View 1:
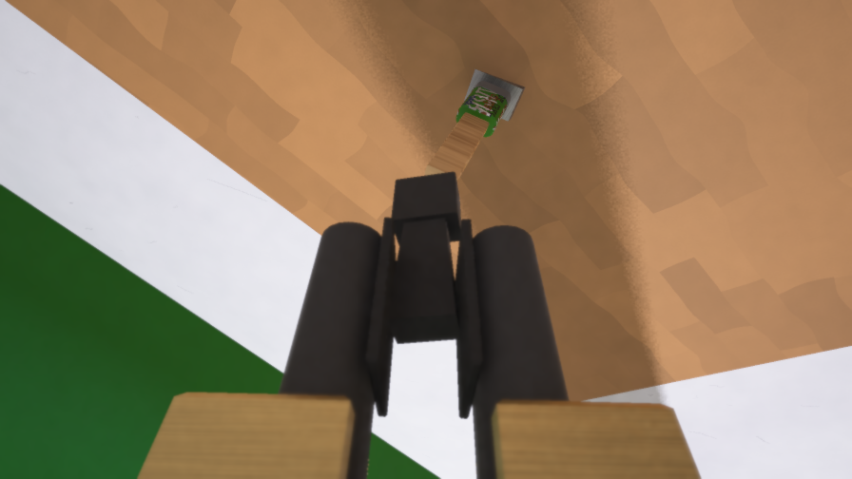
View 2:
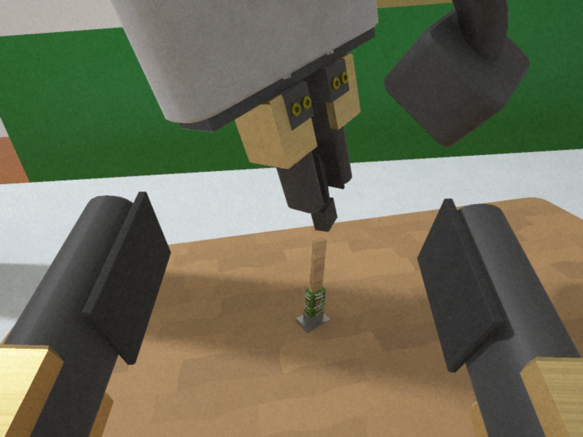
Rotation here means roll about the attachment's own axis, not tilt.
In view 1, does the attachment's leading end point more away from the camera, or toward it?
Away
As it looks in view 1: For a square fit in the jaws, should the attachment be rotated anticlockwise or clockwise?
Clockwise
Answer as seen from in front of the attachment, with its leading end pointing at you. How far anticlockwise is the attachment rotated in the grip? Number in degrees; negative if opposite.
-11
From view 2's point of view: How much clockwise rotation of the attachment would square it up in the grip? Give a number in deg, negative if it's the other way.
11
